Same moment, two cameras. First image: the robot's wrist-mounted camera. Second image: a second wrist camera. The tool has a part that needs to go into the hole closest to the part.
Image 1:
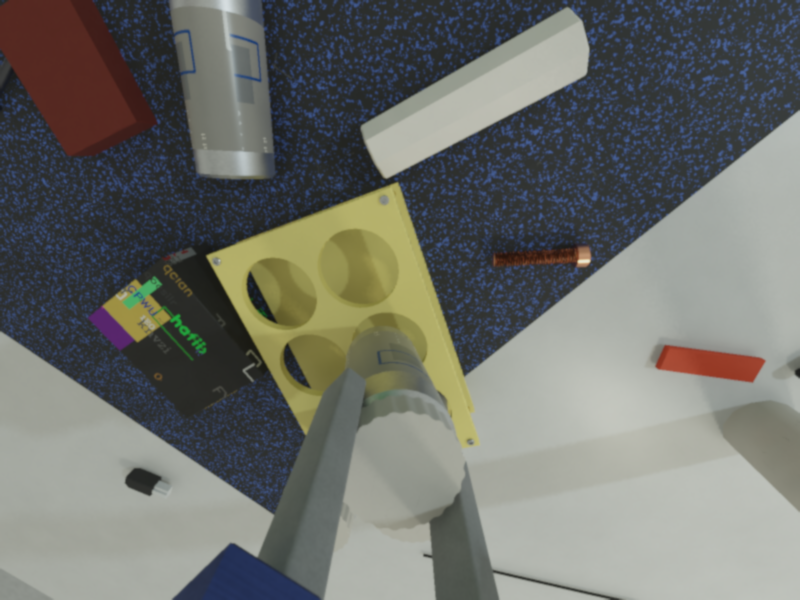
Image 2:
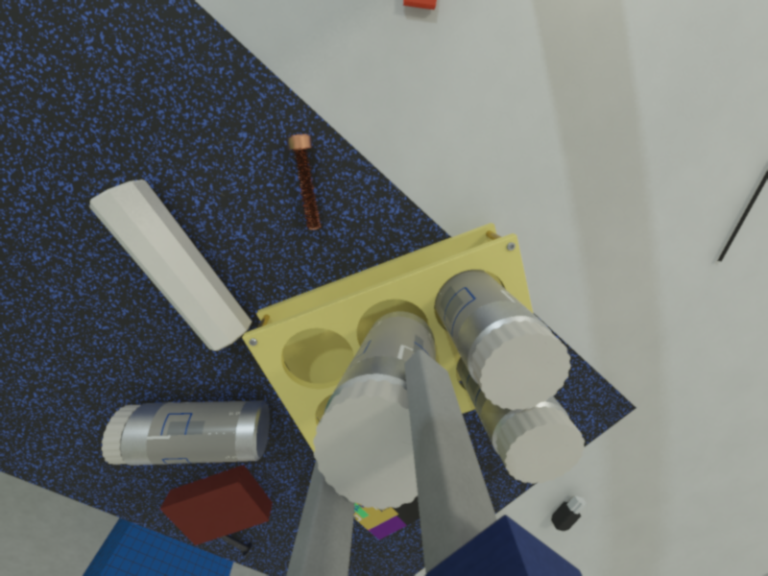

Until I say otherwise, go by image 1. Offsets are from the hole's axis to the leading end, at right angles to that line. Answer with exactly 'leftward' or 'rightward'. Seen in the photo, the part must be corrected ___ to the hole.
rightward
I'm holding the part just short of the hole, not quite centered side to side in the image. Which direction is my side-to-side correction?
Rightward.
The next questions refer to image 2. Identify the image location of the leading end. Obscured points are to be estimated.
[401, 343]
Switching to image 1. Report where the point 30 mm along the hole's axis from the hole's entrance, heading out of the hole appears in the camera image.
[382, 373]
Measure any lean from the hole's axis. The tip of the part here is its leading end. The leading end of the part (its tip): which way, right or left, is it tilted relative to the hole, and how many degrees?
Left, 9°
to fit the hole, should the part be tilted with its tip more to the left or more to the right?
right
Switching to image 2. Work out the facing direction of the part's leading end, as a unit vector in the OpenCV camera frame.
[0.16, -0.16, 0.97]
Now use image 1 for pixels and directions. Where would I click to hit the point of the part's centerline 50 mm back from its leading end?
[387, 392]
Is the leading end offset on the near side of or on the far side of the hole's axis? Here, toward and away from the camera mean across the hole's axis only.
far side
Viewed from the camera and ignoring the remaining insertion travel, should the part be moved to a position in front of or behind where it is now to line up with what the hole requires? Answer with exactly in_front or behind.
in_front
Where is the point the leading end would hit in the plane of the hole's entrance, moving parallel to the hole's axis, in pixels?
[383, 352]
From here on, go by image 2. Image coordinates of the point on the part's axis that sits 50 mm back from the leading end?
[392, 376]
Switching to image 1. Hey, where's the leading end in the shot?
[381, 358]
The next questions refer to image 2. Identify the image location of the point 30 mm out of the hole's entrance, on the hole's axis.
[399, 357]
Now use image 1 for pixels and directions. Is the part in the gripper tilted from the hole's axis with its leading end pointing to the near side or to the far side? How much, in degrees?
far side, 16°
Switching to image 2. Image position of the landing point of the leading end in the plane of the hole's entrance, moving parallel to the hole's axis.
[399, 337]
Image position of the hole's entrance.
[393, 332]
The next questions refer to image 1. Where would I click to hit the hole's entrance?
[389, 347]
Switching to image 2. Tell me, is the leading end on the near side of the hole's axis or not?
no
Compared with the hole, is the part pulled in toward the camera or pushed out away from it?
Pushed out
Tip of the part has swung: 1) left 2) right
2
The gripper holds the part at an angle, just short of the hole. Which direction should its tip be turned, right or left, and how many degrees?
Left, 10 degrees
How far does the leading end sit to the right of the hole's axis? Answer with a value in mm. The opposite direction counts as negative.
4
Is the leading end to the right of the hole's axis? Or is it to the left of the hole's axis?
right
